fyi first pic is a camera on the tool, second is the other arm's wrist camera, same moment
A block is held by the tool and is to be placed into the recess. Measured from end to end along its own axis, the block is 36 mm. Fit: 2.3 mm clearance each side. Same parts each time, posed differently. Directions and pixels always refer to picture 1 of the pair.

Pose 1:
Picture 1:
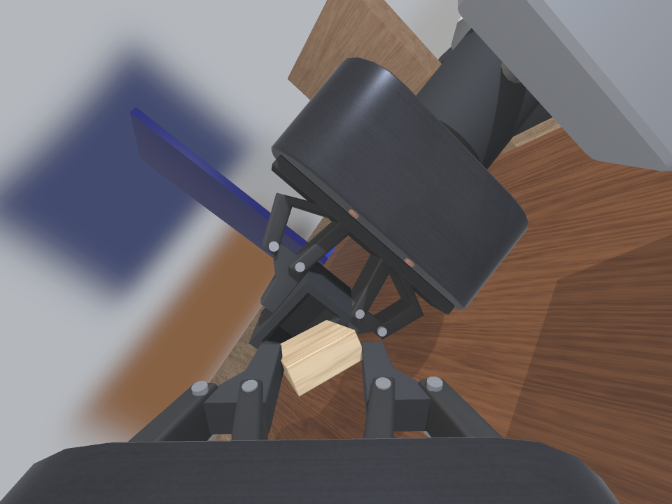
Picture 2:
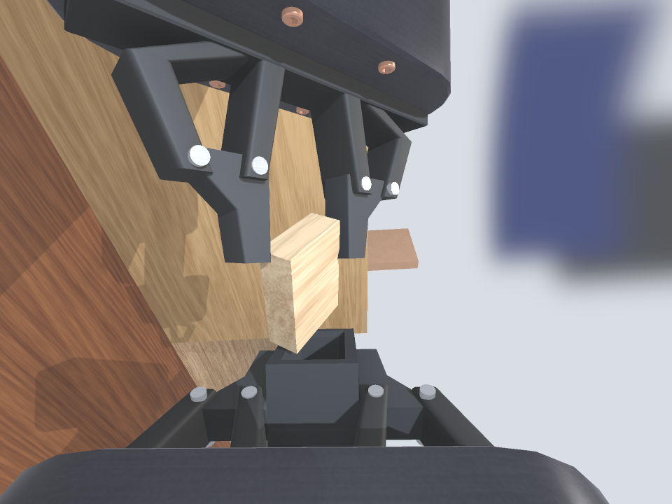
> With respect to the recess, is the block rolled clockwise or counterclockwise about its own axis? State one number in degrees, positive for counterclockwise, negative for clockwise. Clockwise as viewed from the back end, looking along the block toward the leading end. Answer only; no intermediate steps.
-28
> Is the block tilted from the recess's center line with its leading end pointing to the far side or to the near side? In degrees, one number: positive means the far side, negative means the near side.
29
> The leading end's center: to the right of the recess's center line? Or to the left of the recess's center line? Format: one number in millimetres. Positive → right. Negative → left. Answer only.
3
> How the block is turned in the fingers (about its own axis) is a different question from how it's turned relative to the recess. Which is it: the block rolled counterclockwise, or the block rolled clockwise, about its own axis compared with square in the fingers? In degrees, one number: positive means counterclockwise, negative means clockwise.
23
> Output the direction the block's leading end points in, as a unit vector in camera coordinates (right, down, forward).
[-0.31, 0.09, 0.95]

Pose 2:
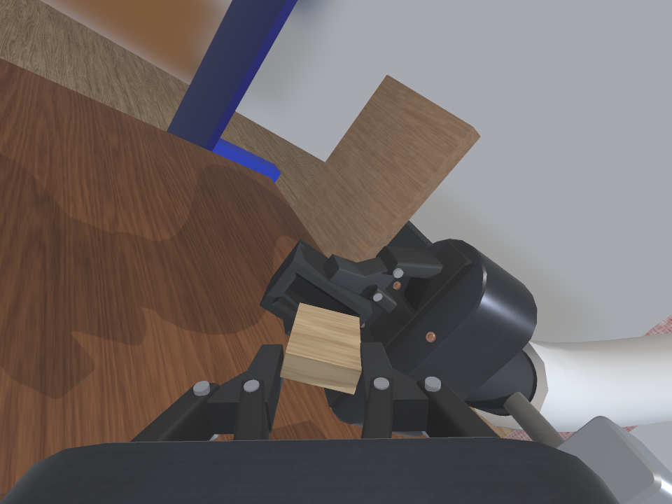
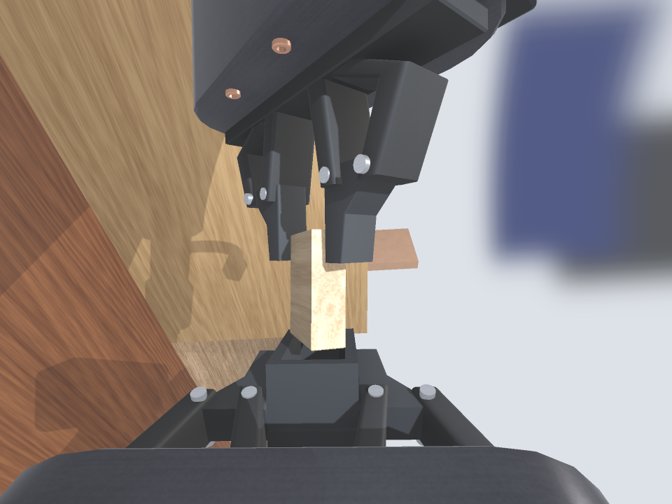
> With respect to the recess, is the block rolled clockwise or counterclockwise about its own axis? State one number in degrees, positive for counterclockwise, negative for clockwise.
22
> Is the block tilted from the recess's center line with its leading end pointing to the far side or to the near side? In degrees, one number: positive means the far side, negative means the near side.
2
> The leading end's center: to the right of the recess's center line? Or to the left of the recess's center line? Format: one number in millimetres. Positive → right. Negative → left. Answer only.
5
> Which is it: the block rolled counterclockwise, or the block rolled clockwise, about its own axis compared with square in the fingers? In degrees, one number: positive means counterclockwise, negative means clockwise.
-17
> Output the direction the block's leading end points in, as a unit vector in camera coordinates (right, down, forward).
[0.03, -0.32, 0.95]
